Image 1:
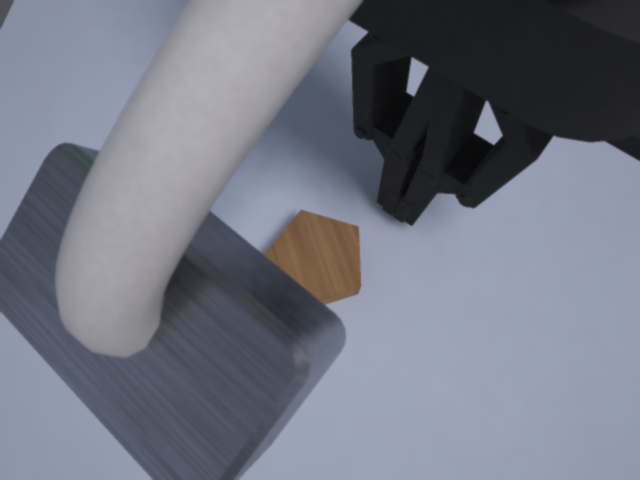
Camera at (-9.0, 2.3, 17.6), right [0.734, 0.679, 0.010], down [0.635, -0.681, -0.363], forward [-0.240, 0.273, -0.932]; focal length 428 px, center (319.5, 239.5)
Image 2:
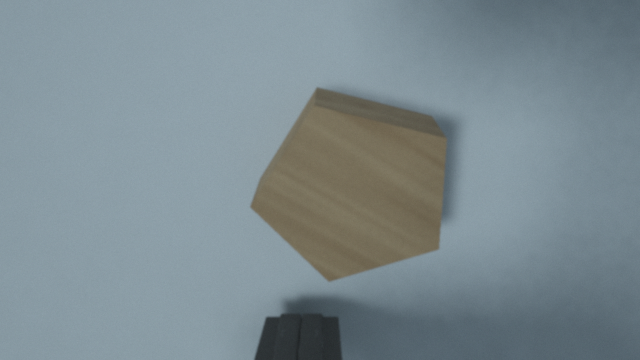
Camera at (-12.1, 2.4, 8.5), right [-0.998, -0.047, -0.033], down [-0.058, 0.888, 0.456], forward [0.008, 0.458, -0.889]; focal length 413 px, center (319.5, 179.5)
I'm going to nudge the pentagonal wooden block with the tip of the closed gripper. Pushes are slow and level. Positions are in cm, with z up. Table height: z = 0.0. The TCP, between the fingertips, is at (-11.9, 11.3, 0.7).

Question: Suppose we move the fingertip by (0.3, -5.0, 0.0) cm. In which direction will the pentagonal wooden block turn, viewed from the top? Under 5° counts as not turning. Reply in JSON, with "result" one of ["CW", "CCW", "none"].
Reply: {"result": "CW"}

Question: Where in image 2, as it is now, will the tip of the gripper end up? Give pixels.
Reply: (295, 175)

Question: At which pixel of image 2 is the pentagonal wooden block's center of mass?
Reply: (353, 186)

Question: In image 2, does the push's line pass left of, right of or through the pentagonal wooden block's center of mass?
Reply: Left of it
